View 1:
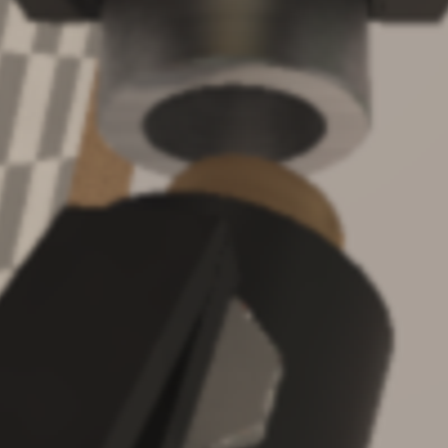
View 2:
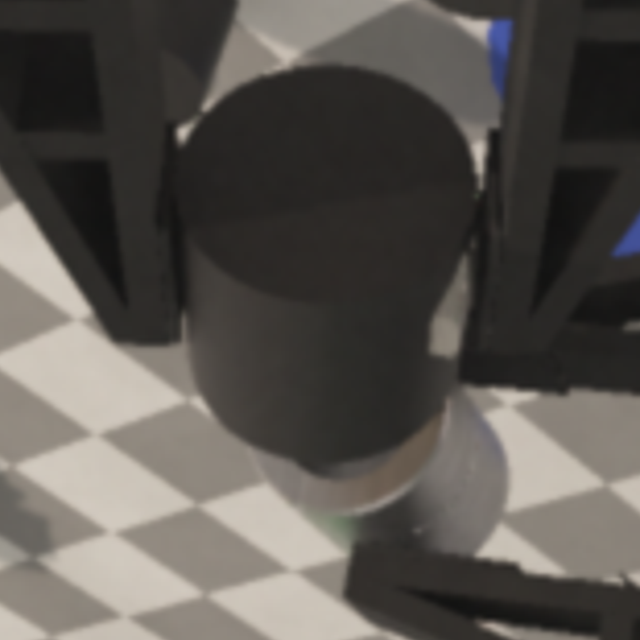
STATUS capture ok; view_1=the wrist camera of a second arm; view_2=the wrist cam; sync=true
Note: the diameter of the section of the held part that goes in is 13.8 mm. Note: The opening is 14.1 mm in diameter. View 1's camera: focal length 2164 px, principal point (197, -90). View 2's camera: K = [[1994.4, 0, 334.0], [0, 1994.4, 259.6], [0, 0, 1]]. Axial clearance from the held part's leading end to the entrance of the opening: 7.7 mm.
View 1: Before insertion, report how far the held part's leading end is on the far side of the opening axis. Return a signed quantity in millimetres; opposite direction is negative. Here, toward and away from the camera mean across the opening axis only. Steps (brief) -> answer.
View 1: tip at (254, 218), opening at (234, 127)
View 2: tip at (323, 398), opening at (345, 410)
Let g be the gap along the axis, d the offset away from view 1's camera, and s the offset to the right in view 1
s ≈ 1.5 mm
In view 1 it looks 6.6 mm out along the axis: 0.89 g + 0.45 d = 6.6
In view 2 it looks -0.8 mm across the axis (right is positive): -0.64 d - 0.77 s = -0.8
Solving: g = 7.7 mm, d = -0.6 mm
Answer: -0.6

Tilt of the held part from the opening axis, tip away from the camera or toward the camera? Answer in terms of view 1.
away

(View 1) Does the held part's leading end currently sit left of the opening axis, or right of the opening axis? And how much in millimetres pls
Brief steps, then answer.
Tip at (254, 218), opening at (234, 127)
Gap along the axis ≈ 7.7 mm
Pushed straight in, it lands at (254, 123)
Its miss has a component of 20.4 px right
Scale that way ≈ 13.29 px/mm
Offset = 20.4 / 13.29 = 1.5 mm
Answer: right, 1.5 mm

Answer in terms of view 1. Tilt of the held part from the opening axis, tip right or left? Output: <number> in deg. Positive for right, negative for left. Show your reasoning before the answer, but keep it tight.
Tip at (254, 218)
10 mm back along its center line: (220, 323)
If it were straight, that would be at (255, 348)
The difference has a component of 35.2 px left
At about 14.23 px/mm, that's 35.2 / 14.23 = 2.5 mm
Its rear end leans asin(2.5 / 10) = 14° that way, so its tip points right
Answer: 14
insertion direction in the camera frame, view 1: [0.01, -0.84, 0.54]
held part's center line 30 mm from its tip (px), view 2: (326, 200)
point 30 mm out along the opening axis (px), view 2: (234, 289)
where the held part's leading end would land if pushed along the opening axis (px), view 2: (349, 426)

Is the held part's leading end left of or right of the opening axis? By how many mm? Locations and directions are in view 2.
right, 0.3 mm

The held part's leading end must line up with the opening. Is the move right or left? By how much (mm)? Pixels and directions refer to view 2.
left, 0.3 mm
